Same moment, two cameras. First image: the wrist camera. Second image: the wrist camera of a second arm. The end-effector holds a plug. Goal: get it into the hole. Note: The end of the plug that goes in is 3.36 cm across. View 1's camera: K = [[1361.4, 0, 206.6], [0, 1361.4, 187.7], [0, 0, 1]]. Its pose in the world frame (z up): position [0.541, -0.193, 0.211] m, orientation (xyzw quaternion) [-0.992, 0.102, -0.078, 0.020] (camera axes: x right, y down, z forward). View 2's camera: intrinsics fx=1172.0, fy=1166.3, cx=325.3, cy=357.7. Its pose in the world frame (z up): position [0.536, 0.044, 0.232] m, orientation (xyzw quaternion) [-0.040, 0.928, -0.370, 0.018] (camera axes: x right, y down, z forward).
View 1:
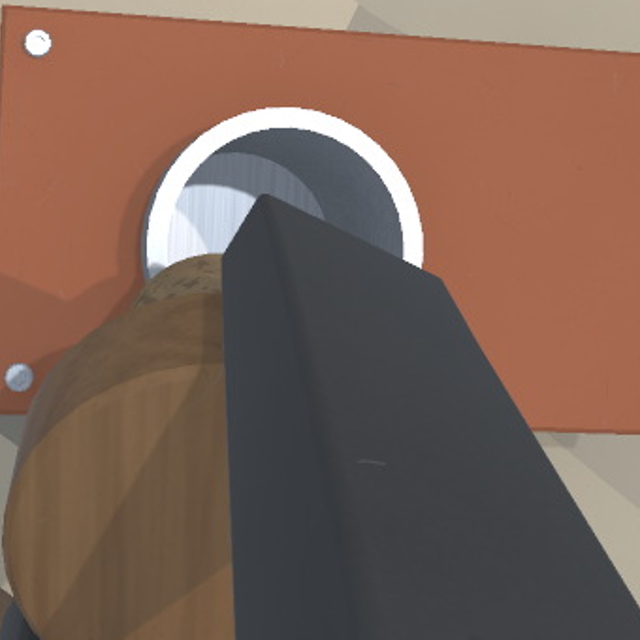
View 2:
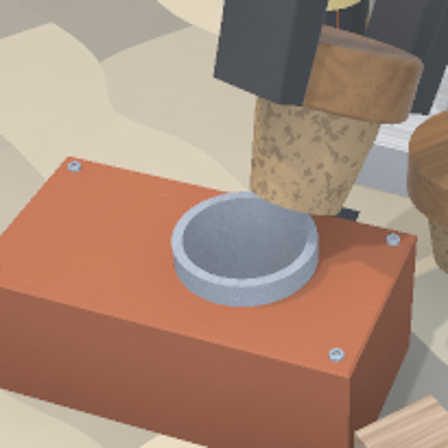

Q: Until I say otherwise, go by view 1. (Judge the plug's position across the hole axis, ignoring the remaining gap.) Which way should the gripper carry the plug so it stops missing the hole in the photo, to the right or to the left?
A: It should carry it to the right.
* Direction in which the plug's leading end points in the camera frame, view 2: [-0.26, 0.90, 0.35]
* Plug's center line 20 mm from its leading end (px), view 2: (313, 129)
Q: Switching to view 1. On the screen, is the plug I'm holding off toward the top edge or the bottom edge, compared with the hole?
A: bottom
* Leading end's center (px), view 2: (295, 199)
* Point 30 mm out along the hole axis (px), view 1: (338, 244)
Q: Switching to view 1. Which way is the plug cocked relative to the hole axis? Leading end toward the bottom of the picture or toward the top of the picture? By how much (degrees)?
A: 28° up
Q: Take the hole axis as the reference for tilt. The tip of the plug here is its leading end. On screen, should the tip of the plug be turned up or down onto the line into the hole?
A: down
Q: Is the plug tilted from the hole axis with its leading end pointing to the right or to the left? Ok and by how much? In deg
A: 8° right
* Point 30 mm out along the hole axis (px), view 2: (238, 147)
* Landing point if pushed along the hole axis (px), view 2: (295, 217)
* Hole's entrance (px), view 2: (244, 236)
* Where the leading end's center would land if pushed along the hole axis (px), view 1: (212, 334)
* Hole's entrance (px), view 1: (287, 247)
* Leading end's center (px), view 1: (219, 336)
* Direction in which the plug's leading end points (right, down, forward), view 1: [0.00, -0.42, 0.91]
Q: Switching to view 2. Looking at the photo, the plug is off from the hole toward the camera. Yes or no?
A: No
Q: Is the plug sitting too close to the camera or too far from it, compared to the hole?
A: Too far
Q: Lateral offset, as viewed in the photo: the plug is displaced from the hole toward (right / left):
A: Right
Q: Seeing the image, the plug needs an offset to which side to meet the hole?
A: The left
